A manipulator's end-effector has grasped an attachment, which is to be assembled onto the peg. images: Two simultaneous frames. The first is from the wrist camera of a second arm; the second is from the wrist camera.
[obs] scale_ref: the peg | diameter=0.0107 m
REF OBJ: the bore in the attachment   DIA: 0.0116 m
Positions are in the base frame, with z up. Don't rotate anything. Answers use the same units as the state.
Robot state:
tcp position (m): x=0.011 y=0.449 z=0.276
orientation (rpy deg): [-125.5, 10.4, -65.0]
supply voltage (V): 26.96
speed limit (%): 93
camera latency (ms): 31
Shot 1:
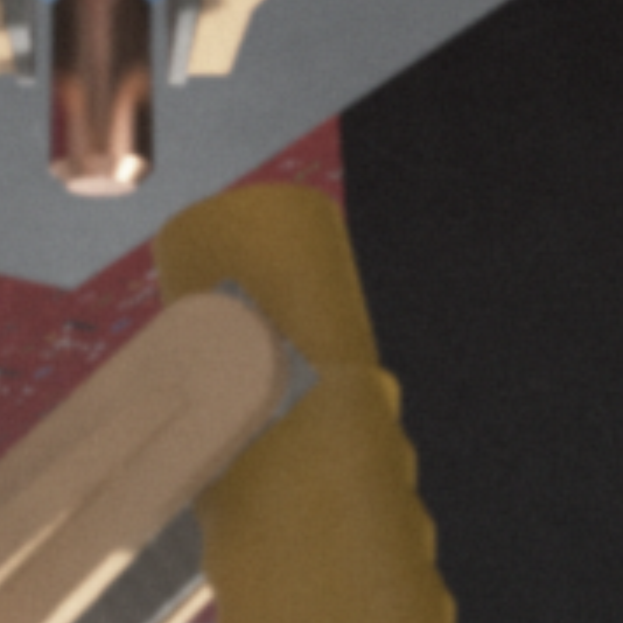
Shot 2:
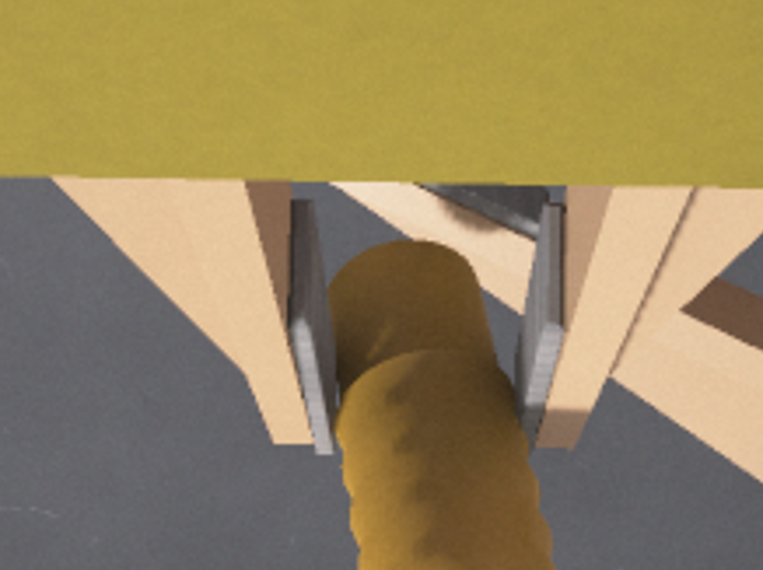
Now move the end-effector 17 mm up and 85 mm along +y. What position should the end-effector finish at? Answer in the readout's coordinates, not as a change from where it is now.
x=0.011 y=0.534 z=0.293
